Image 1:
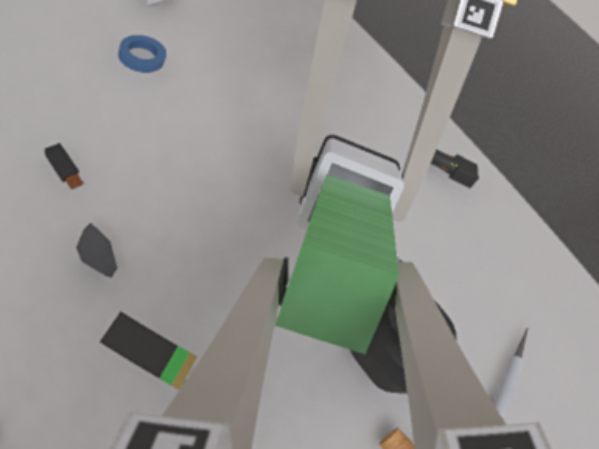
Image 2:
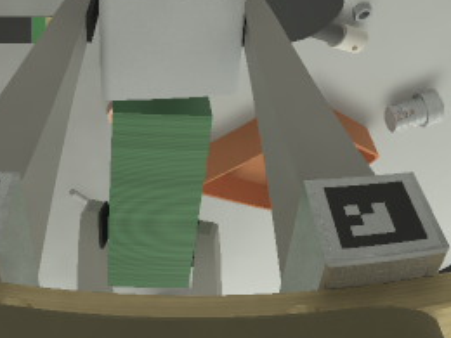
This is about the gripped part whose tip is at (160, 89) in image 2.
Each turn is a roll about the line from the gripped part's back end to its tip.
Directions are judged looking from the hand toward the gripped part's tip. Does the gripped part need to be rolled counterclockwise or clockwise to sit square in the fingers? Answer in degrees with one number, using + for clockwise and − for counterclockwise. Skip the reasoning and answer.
-17.1
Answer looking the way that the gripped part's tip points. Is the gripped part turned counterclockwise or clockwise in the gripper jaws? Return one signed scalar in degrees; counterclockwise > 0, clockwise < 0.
-17.1
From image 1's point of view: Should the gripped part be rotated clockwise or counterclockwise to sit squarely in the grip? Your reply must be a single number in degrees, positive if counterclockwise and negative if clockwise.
17.1
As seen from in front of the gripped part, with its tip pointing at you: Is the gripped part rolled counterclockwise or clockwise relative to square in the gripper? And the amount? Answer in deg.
17.1 degrees counterclockwise
